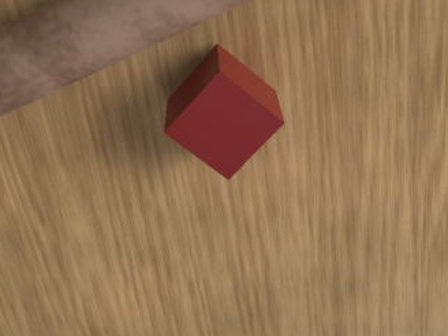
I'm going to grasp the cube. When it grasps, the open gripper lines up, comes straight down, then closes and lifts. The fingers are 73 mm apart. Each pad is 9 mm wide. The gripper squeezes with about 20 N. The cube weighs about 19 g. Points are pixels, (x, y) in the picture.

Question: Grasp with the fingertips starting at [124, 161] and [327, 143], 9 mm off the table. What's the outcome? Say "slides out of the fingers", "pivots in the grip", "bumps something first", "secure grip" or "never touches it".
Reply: slides out of the fingers
